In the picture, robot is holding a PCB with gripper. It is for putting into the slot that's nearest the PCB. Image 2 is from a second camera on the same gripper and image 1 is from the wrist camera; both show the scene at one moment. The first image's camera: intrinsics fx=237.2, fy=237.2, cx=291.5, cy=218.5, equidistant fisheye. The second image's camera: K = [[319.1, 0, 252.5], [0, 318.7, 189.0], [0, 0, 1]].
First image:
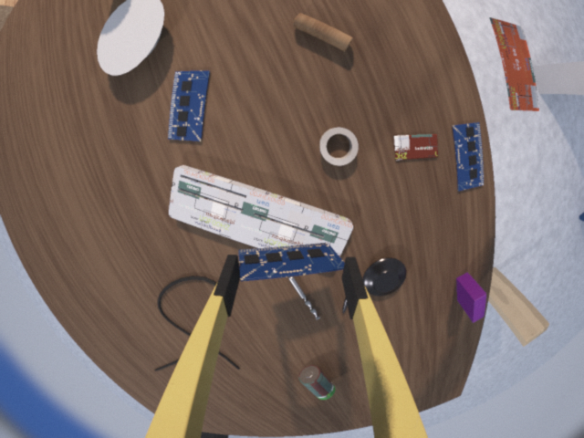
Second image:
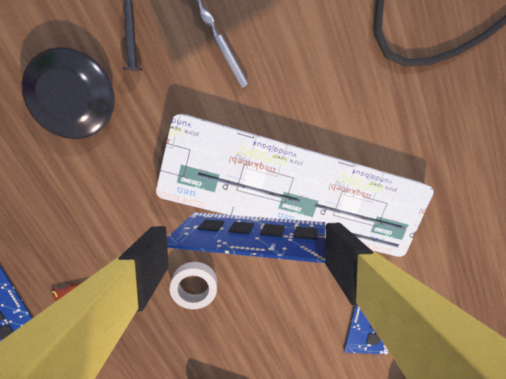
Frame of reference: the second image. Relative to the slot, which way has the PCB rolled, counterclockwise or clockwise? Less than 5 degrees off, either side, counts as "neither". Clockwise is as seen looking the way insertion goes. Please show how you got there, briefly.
Across its leading end, its midline runs from [196, 213] to [322, 223]
Matched to the slot, that would run from [197, 197] to [318, 240]
So it's rolled about 17° counterclockwise
=> counterclockwise
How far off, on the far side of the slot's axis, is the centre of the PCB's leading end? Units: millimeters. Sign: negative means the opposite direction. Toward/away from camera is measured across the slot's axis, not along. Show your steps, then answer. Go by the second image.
The second image: leading end at [256, 218], slot at [249, 187]
The first image: leading end at [284, 247], slot at [289, 225]
Let g be the gap along the axis, d the offset away from the second image's camera, and s the offset to the right in the second image
s ≈ -0.2 mm
In the second image it looks 15.0 mm out along the axis: 0.28 g + 0.96 d = 15.0
In the first image it looks 15.4 mm out along the axis: 0.4 g - 0.86 d + 0.32 s = 15.4
Solving: g = 44.4 mm, d = 2.7 mm
=> 2.7
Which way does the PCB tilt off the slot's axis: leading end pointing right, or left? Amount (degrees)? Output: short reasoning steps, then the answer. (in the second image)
Leading end at [256, 218]
30 mm back along its center line: [241, 246]
If it were straight, that would be at [263, 246]
The difference has a component of 21.5 px left
At about 2.54 px/mm, that's 21.5 / 2.54 = 8.5 mm
Its back end leans asin(8.5 / 30) = 16° that way, so its leading end points right
=> right, 16 degrees
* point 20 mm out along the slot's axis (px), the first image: [287, 235]
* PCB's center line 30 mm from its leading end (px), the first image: [294, 270]
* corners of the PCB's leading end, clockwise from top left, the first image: [240, 249], [326, 242], [326, 244], [240, 251]
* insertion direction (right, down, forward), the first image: [0.06, -0.37, 0.93]
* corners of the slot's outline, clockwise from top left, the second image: [198, 172], [299, 199], [298, 202], [197, 176]
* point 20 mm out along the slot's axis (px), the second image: [252, 197]
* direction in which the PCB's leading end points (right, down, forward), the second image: [0.21, -0.29, 0.93]
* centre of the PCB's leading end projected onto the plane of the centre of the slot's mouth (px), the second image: [250, 191]
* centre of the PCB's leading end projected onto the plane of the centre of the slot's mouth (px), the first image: [289, 222]
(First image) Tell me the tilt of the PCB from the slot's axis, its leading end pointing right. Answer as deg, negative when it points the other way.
-16
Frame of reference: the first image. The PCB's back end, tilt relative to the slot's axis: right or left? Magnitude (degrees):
right, 16 degrees
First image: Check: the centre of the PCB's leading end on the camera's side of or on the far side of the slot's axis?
camera's side
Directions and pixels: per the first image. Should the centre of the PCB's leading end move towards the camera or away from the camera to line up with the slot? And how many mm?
away, 2.4 mm
